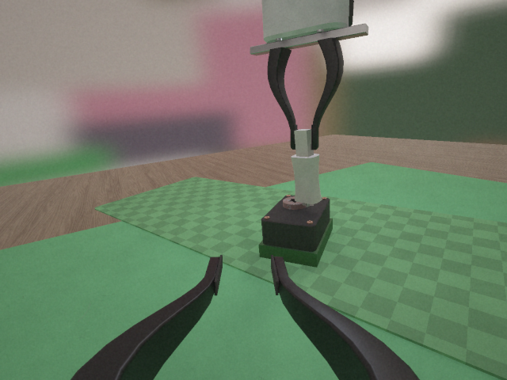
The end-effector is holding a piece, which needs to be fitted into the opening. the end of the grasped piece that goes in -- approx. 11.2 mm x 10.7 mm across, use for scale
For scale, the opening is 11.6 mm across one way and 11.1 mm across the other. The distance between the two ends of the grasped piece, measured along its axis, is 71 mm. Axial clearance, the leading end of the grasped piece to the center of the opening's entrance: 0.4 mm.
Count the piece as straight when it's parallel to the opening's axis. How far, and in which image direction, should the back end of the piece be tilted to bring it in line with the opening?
3° to the right
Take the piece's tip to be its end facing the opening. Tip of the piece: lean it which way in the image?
Left
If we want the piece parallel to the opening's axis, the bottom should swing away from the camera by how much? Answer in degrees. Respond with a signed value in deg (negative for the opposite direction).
-1
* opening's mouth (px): [294, 200]
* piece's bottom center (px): [308, 204]
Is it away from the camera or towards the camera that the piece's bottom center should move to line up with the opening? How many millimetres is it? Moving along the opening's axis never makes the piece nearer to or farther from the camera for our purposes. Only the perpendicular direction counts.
Hard to tell from this view: probably between 6 mm away and 19 mm away. A closer look or another angle would help.
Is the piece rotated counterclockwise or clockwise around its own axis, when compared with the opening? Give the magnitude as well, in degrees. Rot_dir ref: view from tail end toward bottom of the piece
Hard to tell from this view: probably between 51 deg clockwise and 11 deg clockwise. A closer look or another angle would help.
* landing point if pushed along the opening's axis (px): [308, 205]
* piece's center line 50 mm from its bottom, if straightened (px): [307, 153]
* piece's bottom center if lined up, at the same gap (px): [294, 199]
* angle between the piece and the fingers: 4 deg
